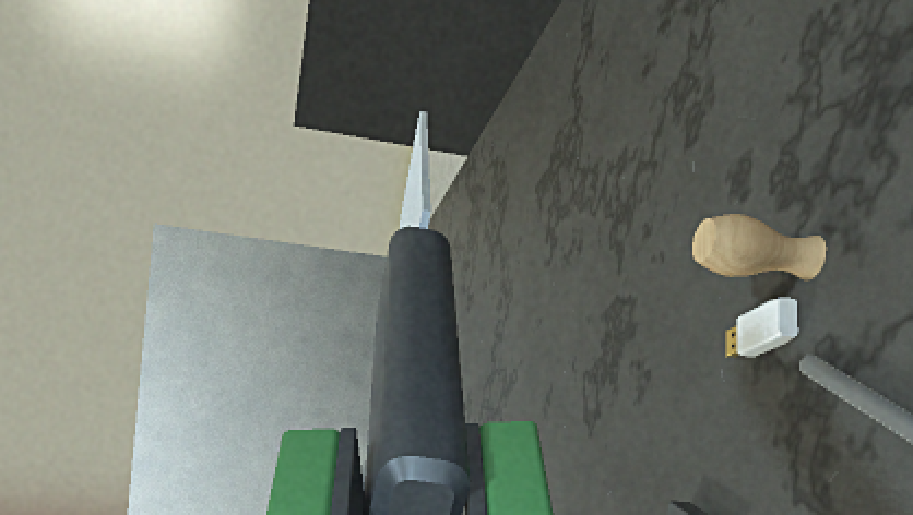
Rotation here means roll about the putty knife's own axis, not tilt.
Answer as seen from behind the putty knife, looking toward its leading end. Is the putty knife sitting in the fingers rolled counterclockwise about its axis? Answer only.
no
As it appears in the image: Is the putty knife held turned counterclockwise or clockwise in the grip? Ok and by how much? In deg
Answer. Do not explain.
clockwise, 13.7 deg
